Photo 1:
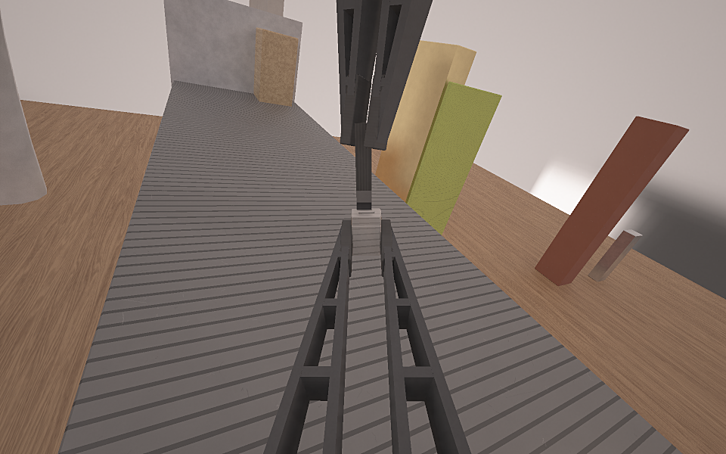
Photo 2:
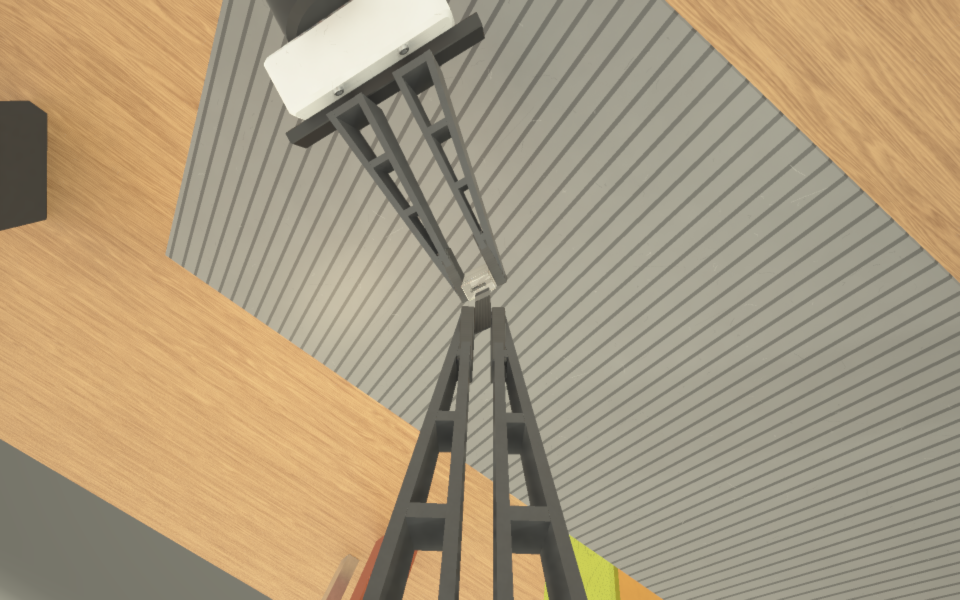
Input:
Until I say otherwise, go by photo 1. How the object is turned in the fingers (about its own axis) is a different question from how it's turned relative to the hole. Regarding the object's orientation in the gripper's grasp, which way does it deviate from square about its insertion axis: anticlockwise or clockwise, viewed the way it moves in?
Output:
Anticlockwise
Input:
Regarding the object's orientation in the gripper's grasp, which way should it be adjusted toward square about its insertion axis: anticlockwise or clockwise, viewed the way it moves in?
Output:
Clockwise
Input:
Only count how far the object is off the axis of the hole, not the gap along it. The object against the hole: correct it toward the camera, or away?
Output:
toward the camera
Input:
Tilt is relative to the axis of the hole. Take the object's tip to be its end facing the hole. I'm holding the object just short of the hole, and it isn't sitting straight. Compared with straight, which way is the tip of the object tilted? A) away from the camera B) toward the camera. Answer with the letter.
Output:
B
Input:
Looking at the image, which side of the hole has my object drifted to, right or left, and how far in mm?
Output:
Left, 1.0 mm
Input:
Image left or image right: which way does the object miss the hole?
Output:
Image left
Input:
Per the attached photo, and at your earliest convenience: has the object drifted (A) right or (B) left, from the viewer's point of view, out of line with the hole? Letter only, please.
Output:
B
